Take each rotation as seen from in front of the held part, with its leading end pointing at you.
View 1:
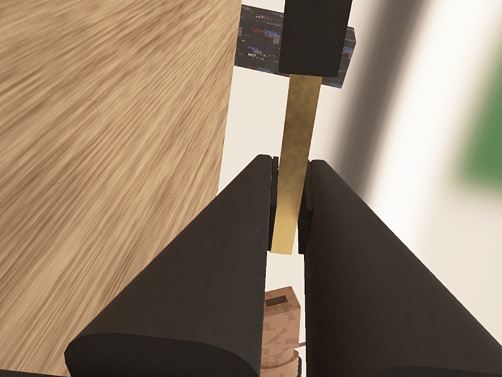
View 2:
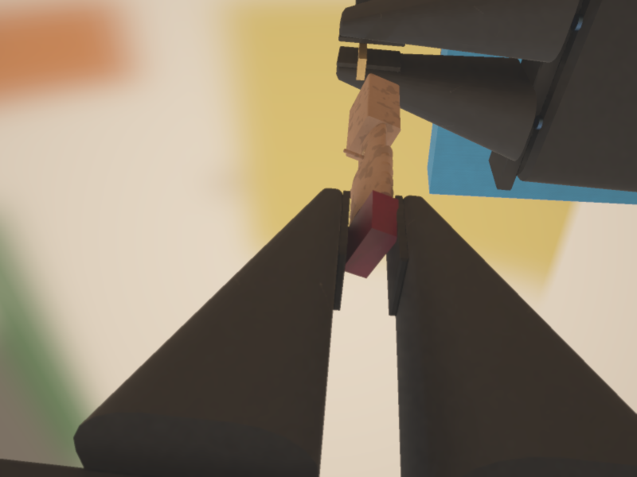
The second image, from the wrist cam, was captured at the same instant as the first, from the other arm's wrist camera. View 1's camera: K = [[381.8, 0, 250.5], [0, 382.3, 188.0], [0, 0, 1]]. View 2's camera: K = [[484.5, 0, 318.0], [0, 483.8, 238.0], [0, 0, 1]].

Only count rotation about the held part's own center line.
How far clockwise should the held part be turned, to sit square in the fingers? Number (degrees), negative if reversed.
19
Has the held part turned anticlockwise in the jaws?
Yes
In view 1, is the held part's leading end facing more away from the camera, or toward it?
Toward
